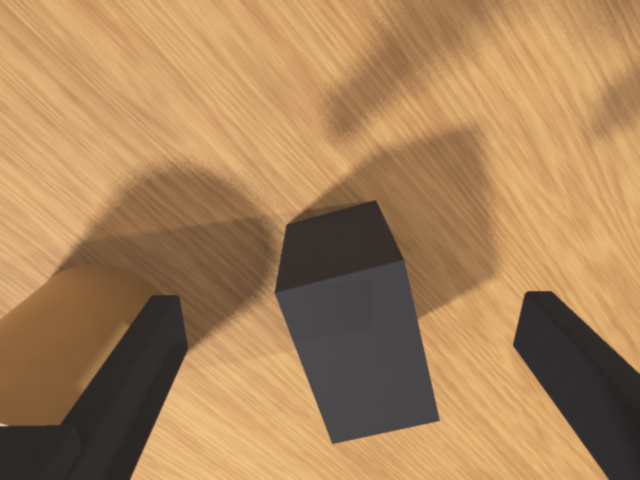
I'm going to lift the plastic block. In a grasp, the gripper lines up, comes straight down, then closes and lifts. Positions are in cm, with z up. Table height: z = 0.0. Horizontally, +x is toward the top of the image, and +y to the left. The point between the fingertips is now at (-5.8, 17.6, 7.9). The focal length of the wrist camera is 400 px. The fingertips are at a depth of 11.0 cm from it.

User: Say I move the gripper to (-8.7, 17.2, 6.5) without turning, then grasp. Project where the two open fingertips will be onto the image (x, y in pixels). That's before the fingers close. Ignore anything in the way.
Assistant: (219, 371) and (491, 367)

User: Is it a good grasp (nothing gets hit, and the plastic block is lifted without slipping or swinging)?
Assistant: No

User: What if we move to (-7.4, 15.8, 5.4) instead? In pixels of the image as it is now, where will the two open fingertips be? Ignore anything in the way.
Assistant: (262, 319) and (523, 316)

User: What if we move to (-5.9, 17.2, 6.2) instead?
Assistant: (212, 293) and (503, 290)
